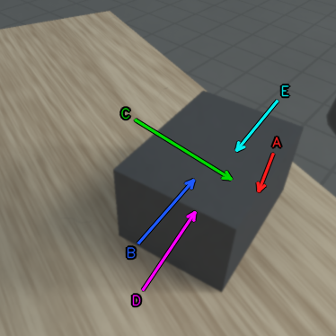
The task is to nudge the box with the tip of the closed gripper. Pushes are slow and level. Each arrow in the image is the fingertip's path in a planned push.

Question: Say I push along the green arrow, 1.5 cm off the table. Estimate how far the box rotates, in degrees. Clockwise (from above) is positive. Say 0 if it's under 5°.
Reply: 42
